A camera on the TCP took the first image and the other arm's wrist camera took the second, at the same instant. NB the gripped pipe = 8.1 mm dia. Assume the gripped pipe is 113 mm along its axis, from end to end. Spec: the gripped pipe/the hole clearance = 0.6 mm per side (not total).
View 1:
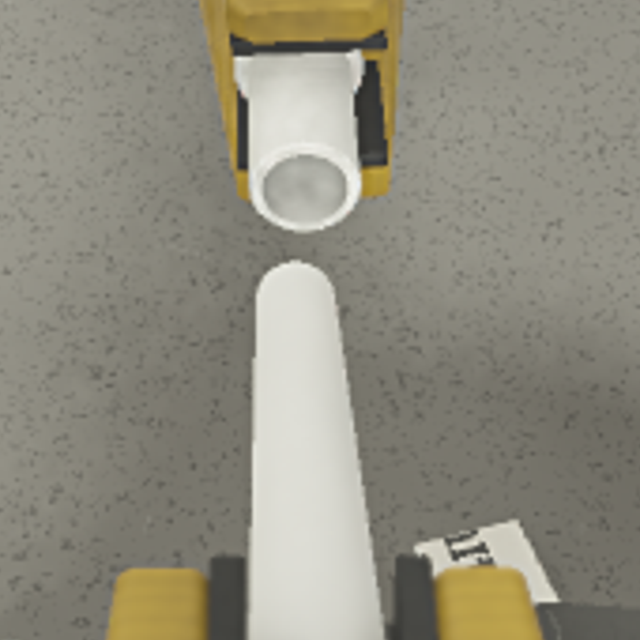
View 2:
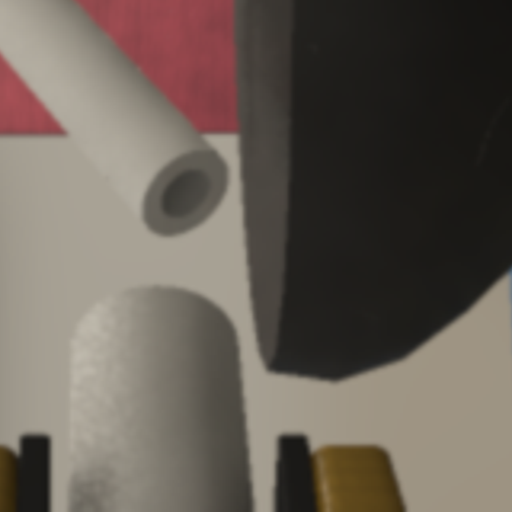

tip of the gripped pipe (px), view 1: (295, 301)
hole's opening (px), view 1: (305, 189)
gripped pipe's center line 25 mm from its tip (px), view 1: (299, 361)
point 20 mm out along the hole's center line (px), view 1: (311, 314)
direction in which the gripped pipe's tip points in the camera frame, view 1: [0.02, 0.01, 1.00]
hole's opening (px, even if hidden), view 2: (155, 345)
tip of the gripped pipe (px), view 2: (185, 193)
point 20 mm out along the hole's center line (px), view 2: (148, 165)
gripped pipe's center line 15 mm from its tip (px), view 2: (95, 91)
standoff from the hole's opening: 15 mm
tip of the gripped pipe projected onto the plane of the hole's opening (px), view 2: (194, 329)
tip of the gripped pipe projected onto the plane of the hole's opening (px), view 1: (291, 210)

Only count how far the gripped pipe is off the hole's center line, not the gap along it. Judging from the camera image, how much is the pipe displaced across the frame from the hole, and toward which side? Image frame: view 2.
3 mm toward the right

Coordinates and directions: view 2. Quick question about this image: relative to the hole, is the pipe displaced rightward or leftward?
It's displaced rightward.

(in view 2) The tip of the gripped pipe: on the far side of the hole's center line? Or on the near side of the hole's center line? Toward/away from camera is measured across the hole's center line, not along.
near side

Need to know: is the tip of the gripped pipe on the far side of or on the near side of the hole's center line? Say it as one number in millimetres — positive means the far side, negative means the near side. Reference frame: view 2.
-1

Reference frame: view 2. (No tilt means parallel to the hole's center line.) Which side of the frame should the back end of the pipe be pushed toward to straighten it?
Right

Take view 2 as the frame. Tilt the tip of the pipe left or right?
Left

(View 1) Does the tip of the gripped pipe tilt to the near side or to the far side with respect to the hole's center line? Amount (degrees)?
far side, 29 deg

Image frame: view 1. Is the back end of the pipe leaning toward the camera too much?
Yes

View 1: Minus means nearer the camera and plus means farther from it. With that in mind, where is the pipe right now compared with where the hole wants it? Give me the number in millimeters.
+3 mm

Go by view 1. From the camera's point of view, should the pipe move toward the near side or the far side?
Toward the near side.
